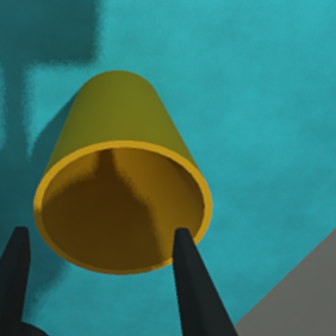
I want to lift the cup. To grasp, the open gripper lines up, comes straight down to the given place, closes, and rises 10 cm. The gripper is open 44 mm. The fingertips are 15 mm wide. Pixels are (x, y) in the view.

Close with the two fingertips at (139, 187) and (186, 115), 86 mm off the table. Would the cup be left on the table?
No.
